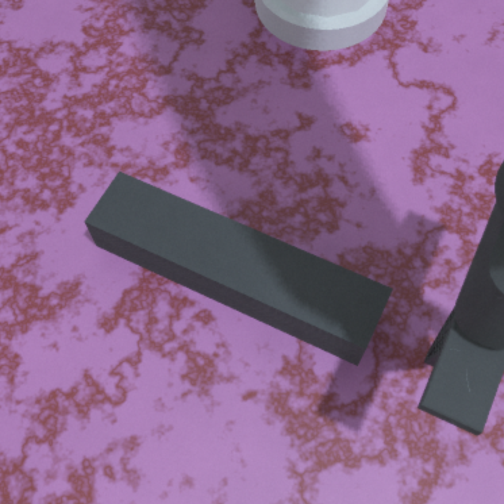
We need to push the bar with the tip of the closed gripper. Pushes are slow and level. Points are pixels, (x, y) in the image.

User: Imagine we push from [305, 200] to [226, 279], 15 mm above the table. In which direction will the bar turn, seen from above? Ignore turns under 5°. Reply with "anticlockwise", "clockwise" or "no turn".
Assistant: clockwise
